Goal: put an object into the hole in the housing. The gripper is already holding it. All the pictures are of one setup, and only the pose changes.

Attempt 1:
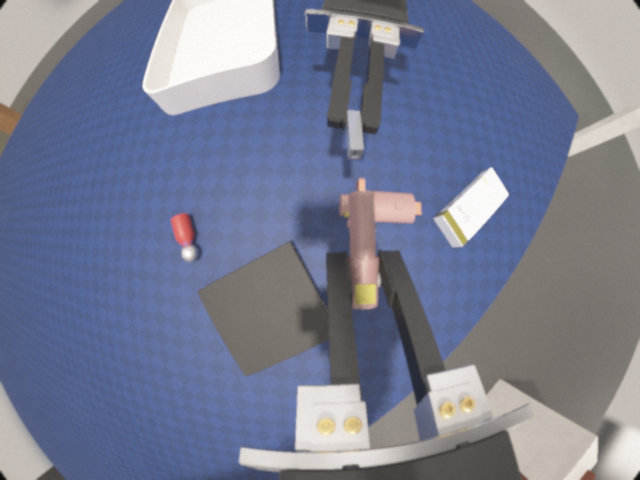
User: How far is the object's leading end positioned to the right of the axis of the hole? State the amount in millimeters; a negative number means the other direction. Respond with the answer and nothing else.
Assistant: +1.7
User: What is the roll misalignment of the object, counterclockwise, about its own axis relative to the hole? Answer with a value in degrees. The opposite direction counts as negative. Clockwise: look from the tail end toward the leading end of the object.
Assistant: 0
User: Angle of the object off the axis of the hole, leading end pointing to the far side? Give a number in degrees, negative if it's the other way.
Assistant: -4
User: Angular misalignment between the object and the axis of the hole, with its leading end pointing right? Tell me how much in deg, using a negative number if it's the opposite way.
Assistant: +1
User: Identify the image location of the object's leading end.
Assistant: [360, 180]

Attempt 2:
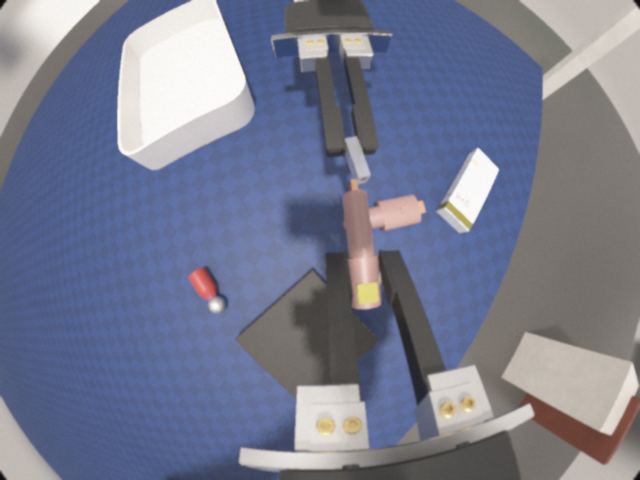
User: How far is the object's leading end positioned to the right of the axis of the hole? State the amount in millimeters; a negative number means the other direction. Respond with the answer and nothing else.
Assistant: -6.3
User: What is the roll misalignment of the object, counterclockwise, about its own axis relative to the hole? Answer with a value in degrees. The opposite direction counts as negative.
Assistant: 0
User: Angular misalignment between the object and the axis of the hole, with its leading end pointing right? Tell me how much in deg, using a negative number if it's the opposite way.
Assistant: +10
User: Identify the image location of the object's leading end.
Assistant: [352, 181]

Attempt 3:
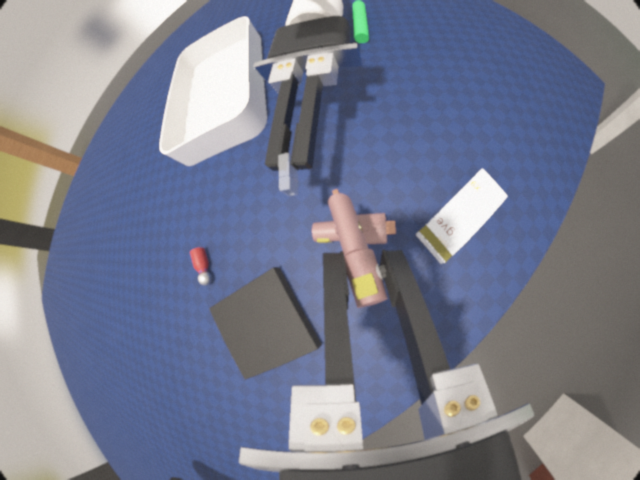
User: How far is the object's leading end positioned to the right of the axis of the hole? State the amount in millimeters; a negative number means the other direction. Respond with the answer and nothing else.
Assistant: +32.4
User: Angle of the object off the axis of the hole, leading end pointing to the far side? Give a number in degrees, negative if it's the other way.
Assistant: +16
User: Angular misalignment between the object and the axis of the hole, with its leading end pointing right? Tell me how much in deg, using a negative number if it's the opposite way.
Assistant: -10
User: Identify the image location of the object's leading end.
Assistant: [337, 193]

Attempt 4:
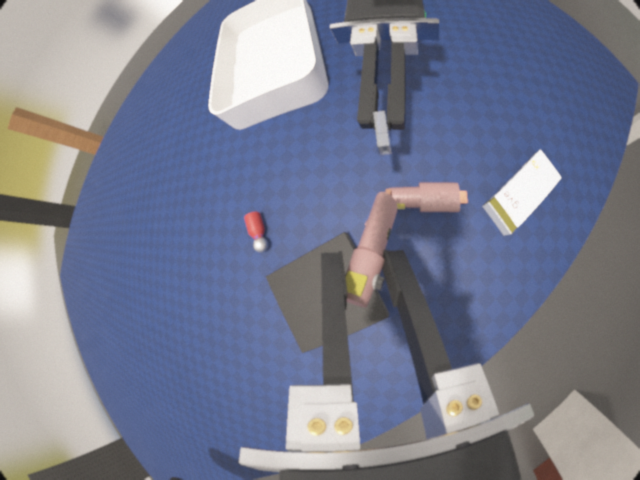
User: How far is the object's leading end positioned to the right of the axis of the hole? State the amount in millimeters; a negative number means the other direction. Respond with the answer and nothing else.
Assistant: +0.5
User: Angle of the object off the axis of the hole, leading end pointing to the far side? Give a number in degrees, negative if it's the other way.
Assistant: +22
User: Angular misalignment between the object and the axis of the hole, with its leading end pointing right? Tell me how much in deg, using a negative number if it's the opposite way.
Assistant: +18
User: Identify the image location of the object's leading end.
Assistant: [389, 193]

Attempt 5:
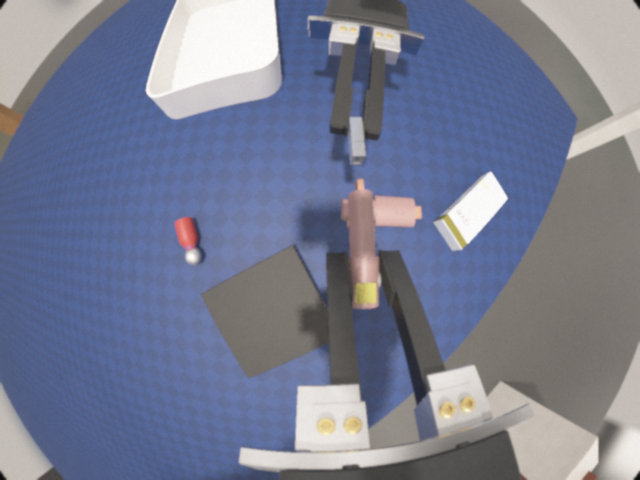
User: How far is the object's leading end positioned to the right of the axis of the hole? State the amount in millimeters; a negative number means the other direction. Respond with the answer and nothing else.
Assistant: 0.0
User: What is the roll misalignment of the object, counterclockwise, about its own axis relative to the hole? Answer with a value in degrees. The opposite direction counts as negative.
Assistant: 0
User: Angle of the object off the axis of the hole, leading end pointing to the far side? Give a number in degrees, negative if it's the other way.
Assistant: 0
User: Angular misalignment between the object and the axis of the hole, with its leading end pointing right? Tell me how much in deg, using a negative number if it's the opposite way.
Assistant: 0
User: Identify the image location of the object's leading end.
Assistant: [359, 181]
